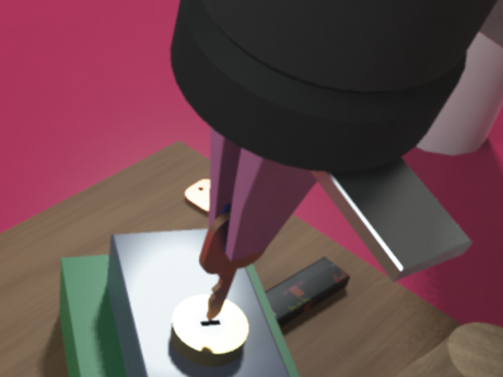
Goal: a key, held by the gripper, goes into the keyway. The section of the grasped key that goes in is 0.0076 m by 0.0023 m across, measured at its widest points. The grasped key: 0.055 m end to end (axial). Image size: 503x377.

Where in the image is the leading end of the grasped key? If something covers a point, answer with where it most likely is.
[209, 317]
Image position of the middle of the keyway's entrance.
[210, 323]
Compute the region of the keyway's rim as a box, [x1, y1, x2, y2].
[199, 319, 221, 326]
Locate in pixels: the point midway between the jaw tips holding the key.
[236, 238]
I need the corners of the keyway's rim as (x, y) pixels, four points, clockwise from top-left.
[199, 321], [219, 319], [221, 325], [201, 326]
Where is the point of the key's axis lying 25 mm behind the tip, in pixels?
[226, 272]
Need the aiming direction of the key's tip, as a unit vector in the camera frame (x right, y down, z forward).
[-0.18, 0.74, 0.64]
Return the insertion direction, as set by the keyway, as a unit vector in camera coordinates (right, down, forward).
[-0.08, 0.73, 0.68]
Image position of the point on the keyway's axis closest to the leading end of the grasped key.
[213, 308]
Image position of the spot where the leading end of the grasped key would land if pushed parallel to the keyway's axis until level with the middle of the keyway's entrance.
[206, 332]
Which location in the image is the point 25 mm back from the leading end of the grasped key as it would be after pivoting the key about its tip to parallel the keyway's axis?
[219, 273]
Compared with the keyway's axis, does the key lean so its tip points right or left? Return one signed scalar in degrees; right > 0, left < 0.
-4.9
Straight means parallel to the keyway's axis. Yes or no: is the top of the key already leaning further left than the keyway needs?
no
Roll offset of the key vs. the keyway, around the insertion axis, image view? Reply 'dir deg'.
ccw 16.6
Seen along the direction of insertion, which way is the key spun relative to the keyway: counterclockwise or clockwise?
It's spun counterclockwise.
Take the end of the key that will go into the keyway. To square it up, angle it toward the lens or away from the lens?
Away from the lens
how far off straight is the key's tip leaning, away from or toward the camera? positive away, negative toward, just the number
-3.3°
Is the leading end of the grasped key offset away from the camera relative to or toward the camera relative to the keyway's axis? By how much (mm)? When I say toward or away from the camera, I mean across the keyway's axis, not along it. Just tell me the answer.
toward, 5 mm
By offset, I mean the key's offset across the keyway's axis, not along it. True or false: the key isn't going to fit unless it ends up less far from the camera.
False
